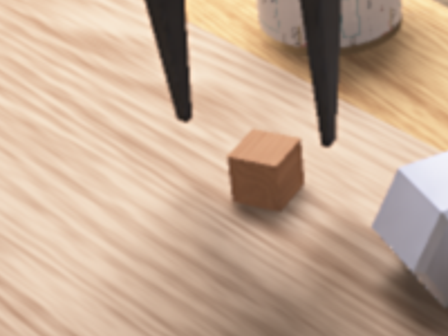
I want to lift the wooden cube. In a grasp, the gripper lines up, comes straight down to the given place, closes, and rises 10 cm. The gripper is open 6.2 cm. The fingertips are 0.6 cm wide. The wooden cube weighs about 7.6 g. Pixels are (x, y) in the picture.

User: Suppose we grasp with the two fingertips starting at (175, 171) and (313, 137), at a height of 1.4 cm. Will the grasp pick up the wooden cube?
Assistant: No
